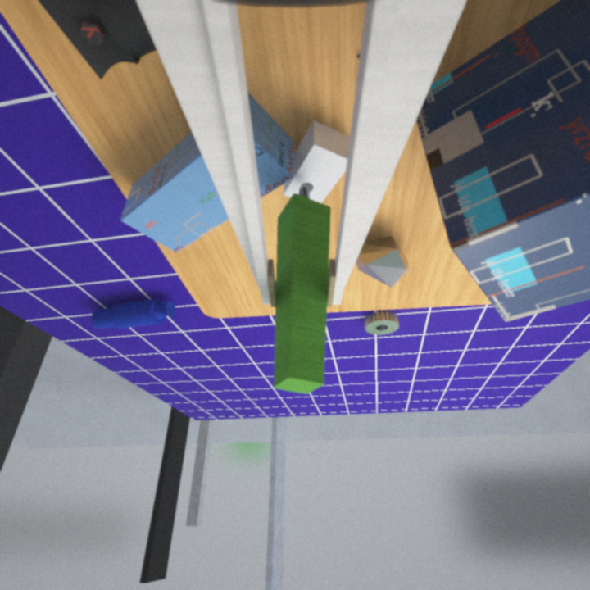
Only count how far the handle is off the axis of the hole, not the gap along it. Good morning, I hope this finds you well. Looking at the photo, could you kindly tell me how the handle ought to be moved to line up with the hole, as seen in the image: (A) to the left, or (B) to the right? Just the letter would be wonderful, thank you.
B
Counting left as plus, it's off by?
1.4 mm
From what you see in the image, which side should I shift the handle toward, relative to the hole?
The right
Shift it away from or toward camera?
Away
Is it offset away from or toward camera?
Toward
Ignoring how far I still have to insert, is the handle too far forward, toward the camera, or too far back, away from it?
It's too far forward.
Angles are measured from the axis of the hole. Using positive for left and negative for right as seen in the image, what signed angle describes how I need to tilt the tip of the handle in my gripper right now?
2°
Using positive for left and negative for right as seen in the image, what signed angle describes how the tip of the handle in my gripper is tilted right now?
-2°
